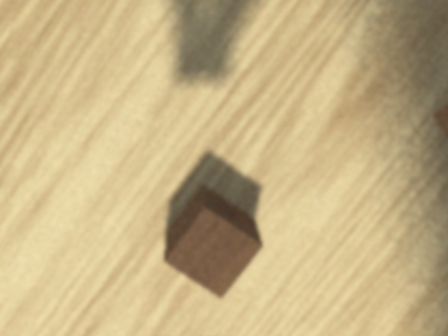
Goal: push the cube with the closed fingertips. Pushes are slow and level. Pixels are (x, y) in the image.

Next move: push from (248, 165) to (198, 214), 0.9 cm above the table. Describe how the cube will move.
It slides, and turns counterclockwise by about 40° (seen from above).
